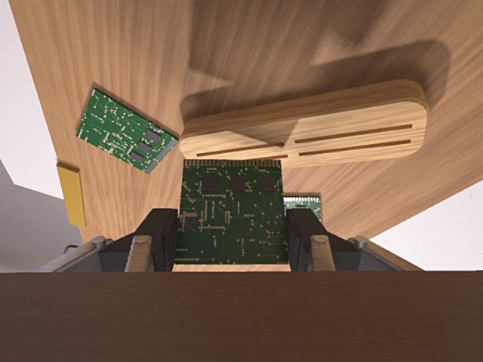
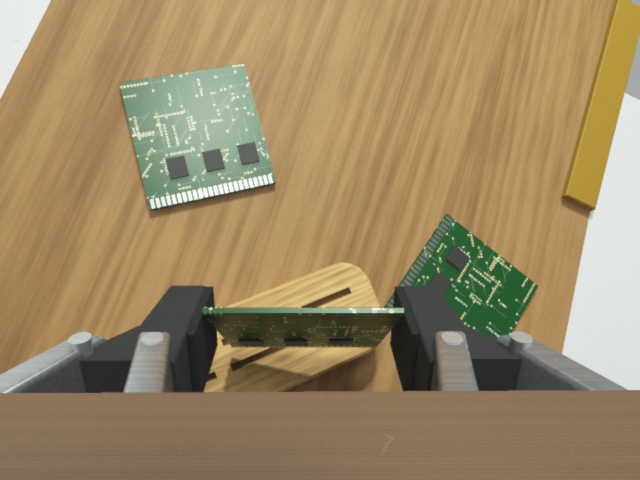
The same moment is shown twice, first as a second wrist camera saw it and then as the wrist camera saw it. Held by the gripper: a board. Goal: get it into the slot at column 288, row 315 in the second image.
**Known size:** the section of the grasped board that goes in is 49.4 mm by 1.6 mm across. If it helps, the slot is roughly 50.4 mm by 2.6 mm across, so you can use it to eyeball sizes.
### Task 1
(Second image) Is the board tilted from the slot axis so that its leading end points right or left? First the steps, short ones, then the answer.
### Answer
Leading end at (304, 345)
50 mm back along its center line: (303, 312)
If it were straight, that would be at (341, 356)
The difference has a component of 35.9 px left
At about 3.97 px/mm, that's 35.9 / 3.97 = 9.0 mm
Its rear end leans asin(9.0 / 50) = 10° that way, so its leading end points right
Answer: right
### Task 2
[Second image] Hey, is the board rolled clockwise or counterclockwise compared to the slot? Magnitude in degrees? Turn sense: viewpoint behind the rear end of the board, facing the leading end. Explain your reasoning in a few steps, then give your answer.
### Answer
Across its leading end, its midline runs from (234, 345) to (374, 345)
Matched to the slot, that would run from (238, 374) to (368, 317)
So it's rolled about 23° clockwise
Answer: 23° clockwise
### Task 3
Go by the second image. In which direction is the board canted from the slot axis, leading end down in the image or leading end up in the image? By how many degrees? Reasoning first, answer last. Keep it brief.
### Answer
Leading end at (304, 345)
50 mm back along its center line: (303, 312)
If it were straight, that would be at (341, 356)
The difference has a component of 43.7 px up in the image
At about 4.14 px/mm, that's 43.7 / 4.14 = 10.6 mm
Its rear end leans asin(10.6 / 50) = 12° that way, so its leading end points down in the image
Answer: 12° down
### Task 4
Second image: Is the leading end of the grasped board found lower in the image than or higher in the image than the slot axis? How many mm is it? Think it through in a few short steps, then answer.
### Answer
Leading end at (304, 345), slot at (288, 315)
Gap along the axis ≈ 8.7 mm
Pushed straight in, it lands at (300, 343)
Its miss has a component of 28.3 px down in the image
Scale that way ≈ 2.81 px/mm
Offset = 28.3 / 2.81 = 10.1 mm
Answer: 10.1 mm lower
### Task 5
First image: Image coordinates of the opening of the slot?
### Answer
(243, 161)
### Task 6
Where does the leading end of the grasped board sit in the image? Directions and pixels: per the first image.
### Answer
(232, 159)
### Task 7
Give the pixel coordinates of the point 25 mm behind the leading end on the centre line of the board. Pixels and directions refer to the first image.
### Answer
(232, 206)
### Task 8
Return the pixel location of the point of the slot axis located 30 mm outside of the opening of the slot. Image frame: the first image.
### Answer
(233, 206)
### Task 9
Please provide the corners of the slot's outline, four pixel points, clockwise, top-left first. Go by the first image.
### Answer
(202, 164), (287, 154), (288, 157), (204, 167)
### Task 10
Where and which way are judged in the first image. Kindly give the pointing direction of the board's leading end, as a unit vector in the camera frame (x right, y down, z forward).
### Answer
[-0.01, -0.91, 0.41]
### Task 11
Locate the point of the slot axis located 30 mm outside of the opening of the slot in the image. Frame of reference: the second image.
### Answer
(303, 315)
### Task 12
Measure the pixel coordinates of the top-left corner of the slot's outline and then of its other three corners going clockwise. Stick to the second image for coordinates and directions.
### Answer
(220, 339), (349, 286), (351, 293), (223, 346)
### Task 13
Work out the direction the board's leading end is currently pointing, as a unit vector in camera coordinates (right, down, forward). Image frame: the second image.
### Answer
[-0.02, 0.36, 0.93]
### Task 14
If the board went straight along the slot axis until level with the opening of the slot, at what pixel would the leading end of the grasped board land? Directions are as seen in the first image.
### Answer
(235, 147)
